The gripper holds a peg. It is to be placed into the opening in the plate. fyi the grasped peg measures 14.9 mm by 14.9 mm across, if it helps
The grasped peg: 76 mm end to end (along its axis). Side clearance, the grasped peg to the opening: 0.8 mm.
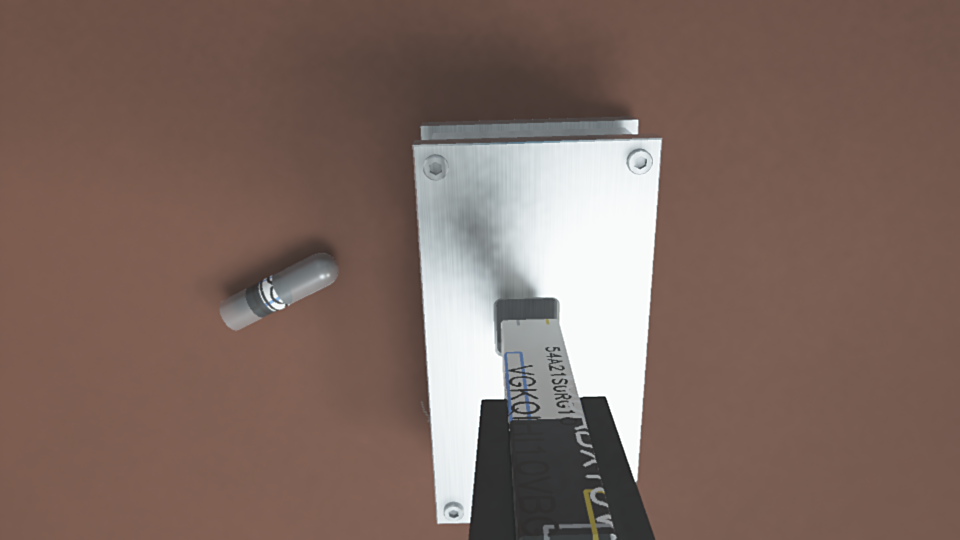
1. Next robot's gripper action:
It's lined up and straight, so slide it straight in.
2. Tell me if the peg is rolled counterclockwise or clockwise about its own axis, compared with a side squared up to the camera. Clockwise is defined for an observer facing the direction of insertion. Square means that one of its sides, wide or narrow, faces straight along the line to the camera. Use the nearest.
Clockwise
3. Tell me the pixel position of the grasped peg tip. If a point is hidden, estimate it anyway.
(530, 343)
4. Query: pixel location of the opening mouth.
(526, 327)
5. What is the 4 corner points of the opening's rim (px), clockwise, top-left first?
(496, 300), (557, 299), (556, 353), (497, 354)
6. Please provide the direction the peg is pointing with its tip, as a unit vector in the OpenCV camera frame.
[-0.01, -0.37, 0.93]
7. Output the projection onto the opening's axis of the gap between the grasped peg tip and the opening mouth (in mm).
9.3
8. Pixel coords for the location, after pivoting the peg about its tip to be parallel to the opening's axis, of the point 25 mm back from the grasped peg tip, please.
(538, 396)
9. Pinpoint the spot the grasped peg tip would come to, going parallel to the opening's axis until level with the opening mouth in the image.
(527, 327)
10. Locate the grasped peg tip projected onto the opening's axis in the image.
(529, 343)
